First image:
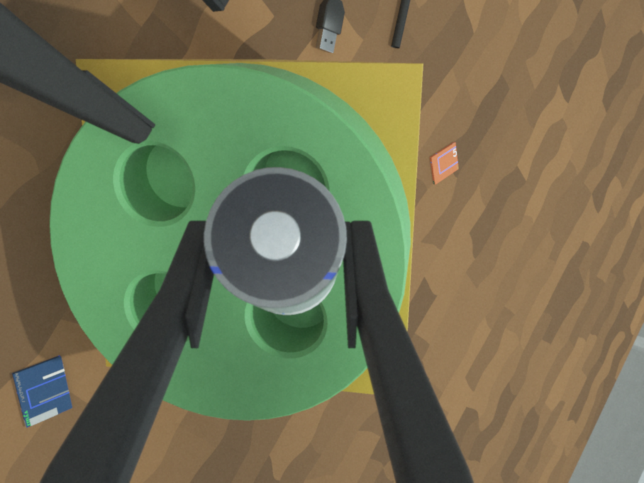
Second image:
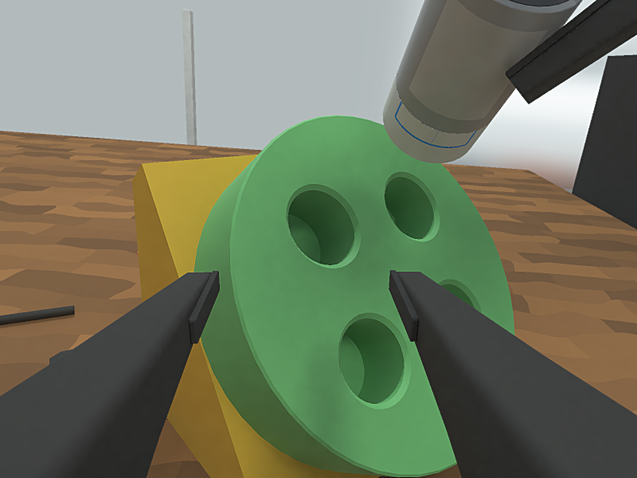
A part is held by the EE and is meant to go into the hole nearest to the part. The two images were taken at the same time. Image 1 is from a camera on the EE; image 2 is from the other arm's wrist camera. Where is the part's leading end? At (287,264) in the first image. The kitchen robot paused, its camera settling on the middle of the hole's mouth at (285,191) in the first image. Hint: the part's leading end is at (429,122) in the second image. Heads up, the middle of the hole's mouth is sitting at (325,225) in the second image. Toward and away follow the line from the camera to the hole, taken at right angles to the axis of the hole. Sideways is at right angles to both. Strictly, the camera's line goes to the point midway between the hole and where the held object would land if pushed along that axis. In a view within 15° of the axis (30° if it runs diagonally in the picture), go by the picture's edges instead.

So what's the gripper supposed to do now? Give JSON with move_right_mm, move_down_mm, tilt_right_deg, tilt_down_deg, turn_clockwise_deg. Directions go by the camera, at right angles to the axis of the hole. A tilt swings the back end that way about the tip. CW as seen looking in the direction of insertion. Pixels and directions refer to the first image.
{"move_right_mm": -14.0, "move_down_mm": -11.7, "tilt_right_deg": -9, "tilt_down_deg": 25, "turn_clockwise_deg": 0}
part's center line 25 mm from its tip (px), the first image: (283,255)
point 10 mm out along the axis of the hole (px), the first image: (279,196)
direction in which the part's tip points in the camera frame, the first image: [0.00, 0.14, 0.99]
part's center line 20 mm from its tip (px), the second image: (451,82)
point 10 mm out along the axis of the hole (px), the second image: (339,216)
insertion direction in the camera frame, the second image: [-0.56, 0.33, 0.76]
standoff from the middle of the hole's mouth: 57.0 mm
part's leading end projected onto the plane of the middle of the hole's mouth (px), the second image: (333,191)
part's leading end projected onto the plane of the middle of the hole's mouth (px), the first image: (318,220)

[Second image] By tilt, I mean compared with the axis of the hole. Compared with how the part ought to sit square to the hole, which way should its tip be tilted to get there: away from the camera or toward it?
Toward it

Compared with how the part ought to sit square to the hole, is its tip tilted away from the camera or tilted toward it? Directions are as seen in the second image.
Away from the camera

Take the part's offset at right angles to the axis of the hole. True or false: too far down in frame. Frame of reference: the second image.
False

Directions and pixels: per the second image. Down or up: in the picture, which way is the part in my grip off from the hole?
up
